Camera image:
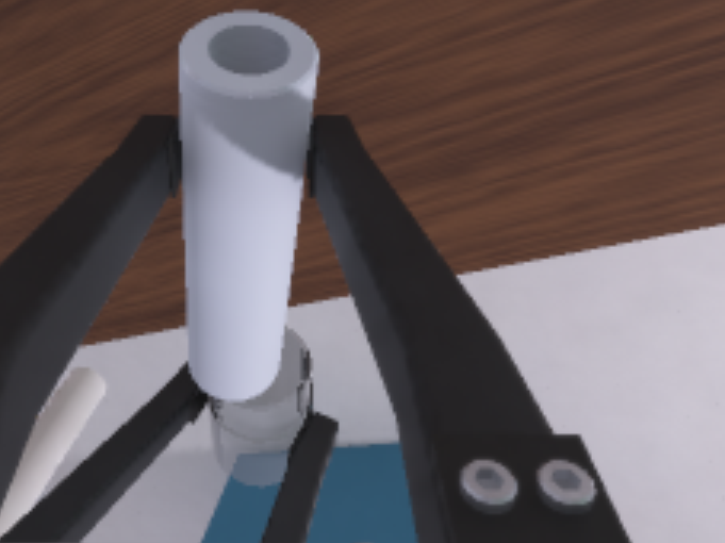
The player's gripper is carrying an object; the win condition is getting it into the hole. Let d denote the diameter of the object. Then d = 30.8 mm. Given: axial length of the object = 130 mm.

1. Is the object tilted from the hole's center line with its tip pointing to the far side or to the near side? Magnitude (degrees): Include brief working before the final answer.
If it were straight, the object would be seen about 33° from end-on
It's seen about 30° from end-on
Its rear end leans 33 - 30 = 3° to the near side, so its tip points to the far side
Final answer: 3 degrees to the far side
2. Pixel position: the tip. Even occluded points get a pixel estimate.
[234, 357]
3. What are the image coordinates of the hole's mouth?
[260, 363]
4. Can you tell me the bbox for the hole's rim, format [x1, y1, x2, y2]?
[214, 324, 306, 405]
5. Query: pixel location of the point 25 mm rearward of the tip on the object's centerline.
[236, 316]
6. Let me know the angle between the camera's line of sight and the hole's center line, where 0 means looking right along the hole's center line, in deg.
33
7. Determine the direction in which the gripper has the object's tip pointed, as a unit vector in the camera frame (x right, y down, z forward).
[-0.06, 0.73, 0.68]
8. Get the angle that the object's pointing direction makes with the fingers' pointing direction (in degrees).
70
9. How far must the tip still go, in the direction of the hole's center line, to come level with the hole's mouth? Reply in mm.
7.0 mm
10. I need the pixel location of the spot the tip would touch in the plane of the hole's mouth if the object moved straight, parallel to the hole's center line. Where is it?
[234, 369]
